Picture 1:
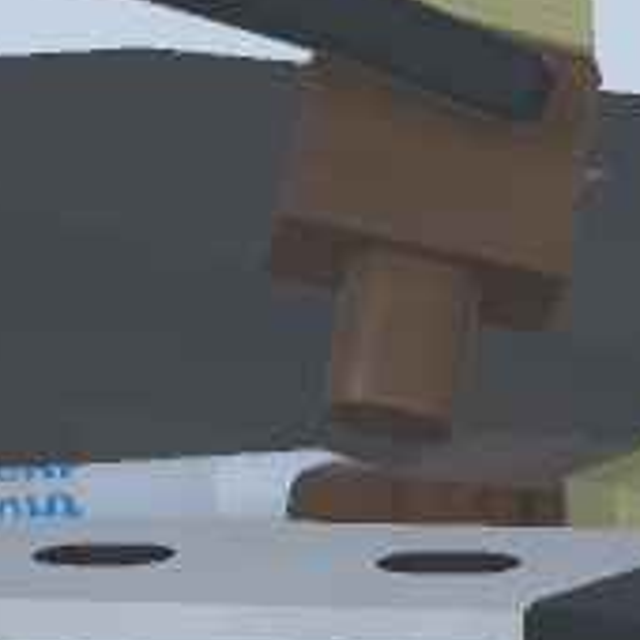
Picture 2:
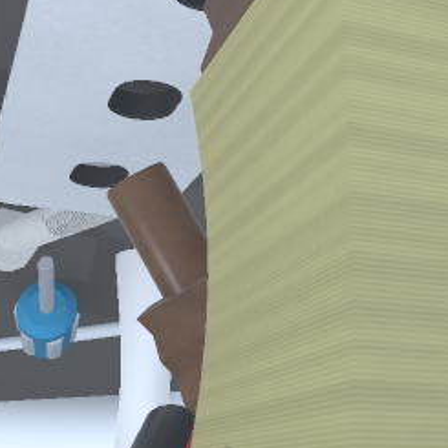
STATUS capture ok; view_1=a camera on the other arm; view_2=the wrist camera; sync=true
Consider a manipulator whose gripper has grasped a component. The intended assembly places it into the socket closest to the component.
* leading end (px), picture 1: (387, 422)
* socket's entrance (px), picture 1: (448, 562)
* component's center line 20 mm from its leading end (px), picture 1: (427, 212)
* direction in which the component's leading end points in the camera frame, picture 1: [-0.12, 0.90, -0.42]
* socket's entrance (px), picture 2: (144, 101)
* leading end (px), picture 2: (135, 179)
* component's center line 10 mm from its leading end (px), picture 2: (177, 253)
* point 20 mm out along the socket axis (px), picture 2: (132, 253)
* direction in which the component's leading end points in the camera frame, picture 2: [-0.50, -0.86, 0.08]
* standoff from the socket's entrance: 12 mm
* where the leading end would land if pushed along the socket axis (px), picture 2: (143, 84)
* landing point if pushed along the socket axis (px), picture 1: (391, 564)
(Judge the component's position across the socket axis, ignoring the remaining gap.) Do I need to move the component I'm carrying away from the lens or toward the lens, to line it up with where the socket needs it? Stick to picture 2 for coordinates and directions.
I need to move it away from the lens.
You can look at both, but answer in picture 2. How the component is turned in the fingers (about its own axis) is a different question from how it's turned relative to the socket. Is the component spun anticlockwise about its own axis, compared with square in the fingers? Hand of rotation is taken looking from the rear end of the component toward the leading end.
no
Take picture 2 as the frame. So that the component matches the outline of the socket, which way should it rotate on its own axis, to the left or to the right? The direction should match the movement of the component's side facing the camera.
right
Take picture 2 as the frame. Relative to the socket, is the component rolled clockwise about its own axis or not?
no
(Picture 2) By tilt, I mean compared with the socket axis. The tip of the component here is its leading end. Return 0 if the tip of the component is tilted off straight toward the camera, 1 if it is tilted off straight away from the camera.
0
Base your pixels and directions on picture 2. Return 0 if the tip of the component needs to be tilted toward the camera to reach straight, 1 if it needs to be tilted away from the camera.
1
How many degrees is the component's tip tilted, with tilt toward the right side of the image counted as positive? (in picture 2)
-33°
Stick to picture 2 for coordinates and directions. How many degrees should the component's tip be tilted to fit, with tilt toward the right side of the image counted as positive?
33°
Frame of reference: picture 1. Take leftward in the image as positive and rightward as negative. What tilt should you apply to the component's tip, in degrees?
-11°
